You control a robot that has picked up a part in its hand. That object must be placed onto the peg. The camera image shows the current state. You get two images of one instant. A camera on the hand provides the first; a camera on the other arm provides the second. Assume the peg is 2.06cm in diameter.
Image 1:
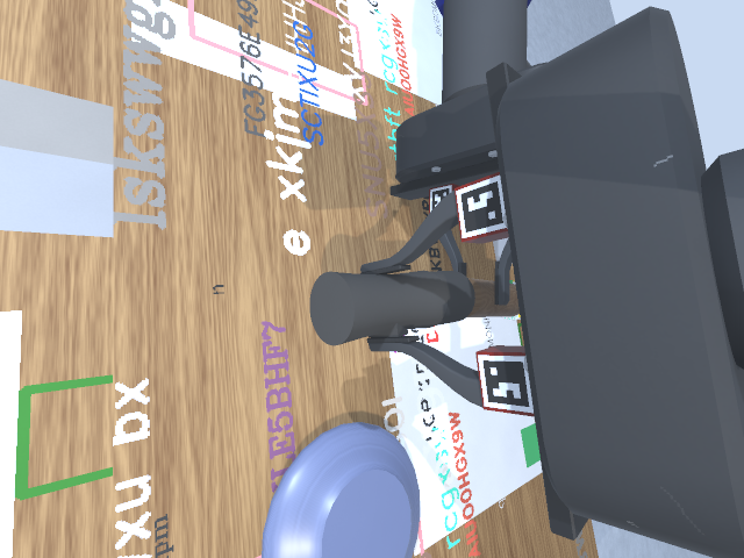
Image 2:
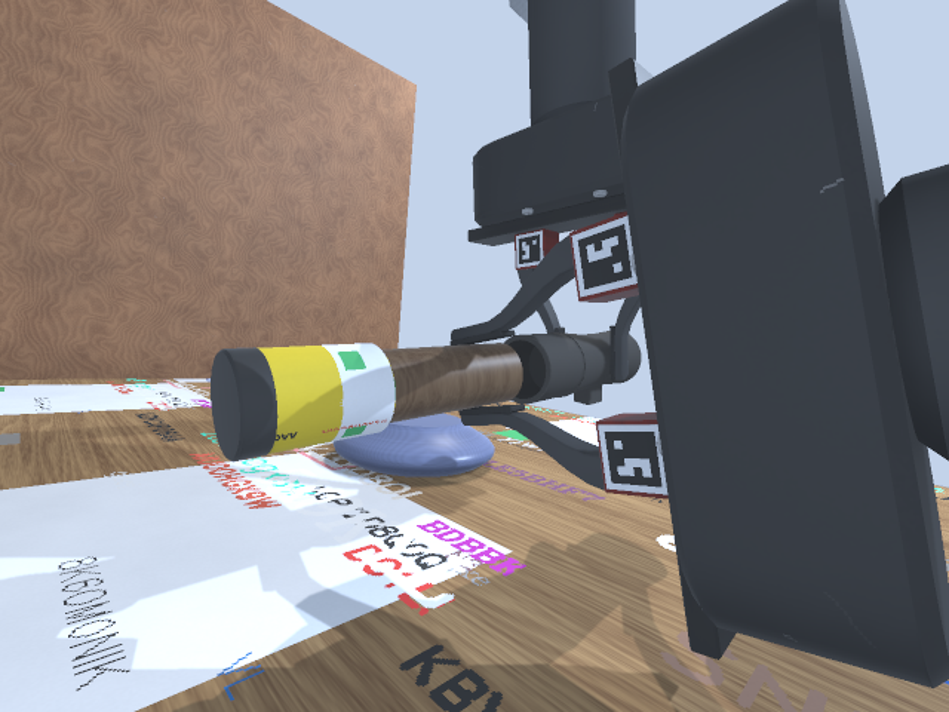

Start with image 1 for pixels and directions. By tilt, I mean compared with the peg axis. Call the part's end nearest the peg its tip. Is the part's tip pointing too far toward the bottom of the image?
No
